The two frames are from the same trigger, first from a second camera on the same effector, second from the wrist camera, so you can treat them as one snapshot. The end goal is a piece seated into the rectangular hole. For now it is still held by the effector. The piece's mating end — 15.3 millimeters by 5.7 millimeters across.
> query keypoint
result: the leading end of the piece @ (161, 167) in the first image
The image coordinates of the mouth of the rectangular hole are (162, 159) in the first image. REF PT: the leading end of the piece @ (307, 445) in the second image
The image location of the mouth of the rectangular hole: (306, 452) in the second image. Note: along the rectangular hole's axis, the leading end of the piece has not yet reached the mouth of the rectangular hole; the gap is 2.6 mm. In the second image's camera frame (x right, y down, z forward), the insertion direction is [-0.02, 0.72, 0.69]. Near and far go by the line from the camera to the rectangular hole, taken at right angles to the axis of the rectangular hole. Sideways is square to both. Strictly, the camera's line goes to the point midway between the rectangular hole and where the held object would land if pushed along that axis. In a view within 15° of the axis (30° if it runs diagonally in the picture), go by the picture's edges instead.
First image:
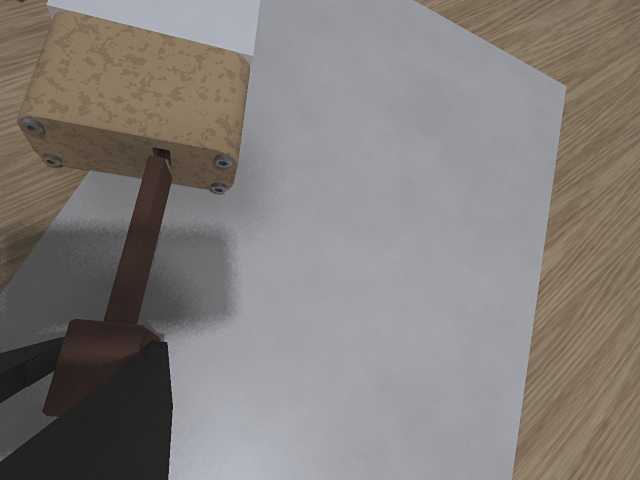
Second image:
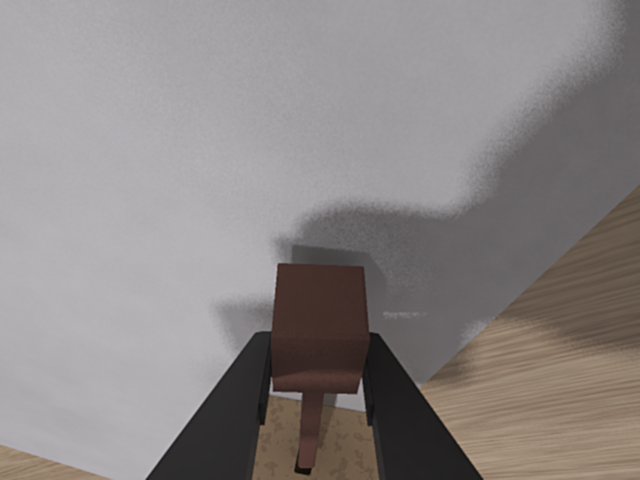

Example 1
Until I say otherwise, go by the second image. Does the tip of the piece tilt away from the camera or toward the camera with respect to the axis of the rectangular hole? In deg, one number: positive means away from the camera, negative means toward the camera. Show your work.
If it were straight, the piece would be seen about 23° from end-on
It's seen about 21° from end-on
Its back end leans 23 - 21 = 2° toward the camera, so its tip points away from the camera
Final answer: 2
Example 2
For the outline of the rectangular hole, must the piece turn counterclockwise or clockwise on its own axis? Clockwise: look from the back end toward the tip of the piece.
clockwise
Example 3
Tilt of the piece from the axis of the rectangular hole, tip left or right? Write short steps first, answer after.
Tip at (307, 445)
50 mm back along its center line: (313, 376)
If it were straight, that would be at (307, 371)
The difference has a component of 6.2 px right
At about 3.51 px/mm, that's 6.2 / 3.51 = 1.8 mm
Its back end leans asin(1.8 / 50) = 2° that way, so its tip points left
Final answer: left
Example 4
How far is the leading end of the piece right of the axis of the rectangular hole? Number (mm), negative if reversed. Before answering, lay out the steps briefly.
Tip at (307, 445), rectangular hole at (306, 452)
Gap along the axis ≈ 2.6 mm
Pushed straight in, it lands at (307, 449)
Its miss has a component of 0.6 px right
Scale that way ≈ 2.77 px/mm
Offset = 0.6 / 2.77 = 0.2 mm
Final answer: 0.2
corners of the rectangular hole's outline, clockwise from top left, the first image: (152, 146), (170, 150), (171, 171), (154, 168)
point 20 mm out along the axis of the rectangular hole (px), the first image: (152, 208)
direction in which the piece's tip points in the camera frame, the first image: [0.08, -0.92, 0.39]
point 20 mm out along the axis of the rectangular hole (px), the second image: (306, 427)
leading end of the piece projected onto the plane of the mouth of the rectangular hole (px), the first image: (162, 161)
